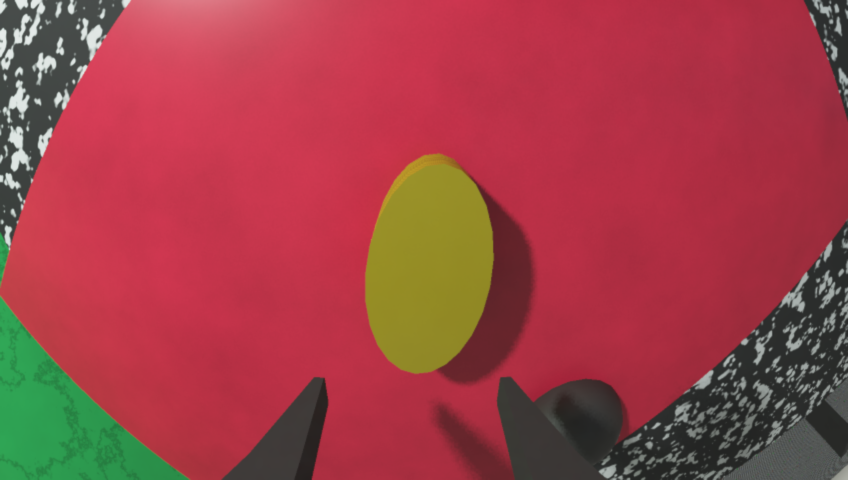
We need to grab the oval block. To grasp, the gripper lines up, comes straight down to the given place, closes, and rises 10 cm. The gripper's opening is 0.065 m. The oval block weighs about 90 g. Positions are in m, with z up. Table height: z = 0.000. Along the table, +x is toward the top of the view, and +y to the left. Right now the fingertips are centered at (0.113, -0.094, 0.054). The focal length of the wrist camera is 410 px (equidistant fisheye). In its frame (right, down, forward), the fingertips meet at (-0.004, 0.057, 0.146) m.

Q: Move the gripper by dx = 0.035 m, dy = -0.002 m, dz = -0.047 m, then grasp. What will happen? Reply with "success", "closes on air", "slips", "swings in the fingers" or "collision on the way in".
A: success

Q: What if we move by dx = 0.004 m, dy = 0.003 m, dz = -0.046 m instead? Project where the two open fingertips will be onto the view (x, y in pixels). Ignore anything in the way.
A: (336, 318) and (475, 319)

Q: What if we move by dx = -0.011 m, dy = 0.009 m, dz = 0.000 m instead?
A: (309, 409) and (473, 411)
